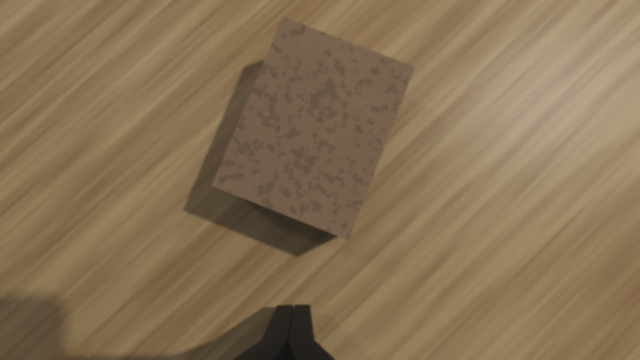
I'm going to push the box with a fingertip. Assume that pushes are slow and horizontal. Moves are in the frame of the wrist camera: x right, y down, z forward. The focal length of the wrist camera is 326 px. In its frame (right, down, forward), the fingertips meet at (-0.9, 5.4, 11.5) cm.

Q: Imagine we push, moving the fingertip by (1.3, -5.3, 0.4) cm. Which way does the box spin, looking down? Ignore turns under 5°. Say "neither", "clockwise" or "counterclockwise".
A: counterclockwise

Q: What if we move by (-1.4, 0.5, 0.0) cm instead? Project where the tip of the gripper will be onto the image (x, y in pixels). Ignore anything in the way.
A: (255, 345)
